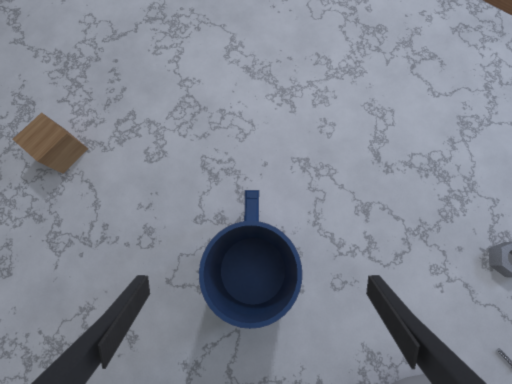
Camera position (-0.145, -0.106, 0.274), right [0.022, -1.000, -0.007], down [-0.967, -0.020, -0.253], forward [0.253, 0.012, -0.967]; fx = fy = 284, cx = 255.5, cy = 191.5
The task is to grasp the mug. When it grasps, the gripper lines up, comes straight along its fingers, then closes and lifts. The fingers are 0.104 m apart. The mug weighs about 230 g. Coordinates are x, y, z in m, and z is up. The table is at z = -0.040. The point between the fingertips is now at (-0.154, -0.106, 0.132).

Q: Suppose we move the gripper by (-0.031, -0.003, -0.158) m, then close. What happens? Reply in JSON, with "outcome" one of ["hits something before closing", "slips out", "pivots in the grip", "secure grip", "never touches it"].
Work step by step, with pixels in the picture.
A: Open fingertips: (207, 307) and (312, 307)
Their height above the table: 0.014 m
Way in: clear.
The fingers overlap it by 0.011 m from their tips.
They meet a corner or a slope.
That's too steep for friction to hold.
Answer: {"outcome": "slips out"}

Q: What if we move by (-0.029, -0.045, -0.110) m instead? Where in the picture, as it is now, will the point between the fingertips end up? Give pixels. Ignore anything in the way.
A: (312, 314)

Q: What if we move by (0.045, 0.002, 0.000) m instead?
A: (255, 193)

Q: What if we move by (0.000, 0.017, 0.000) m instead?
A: (223, 283)

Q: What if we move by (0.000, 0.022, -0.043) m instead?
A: (223, 279)

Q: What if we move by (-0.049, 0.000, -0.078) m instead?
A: (256, 351)

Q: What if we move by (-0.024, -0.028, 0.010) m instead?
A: (323, 347)

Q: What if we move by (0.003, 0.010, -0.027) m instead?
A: (240, 275)
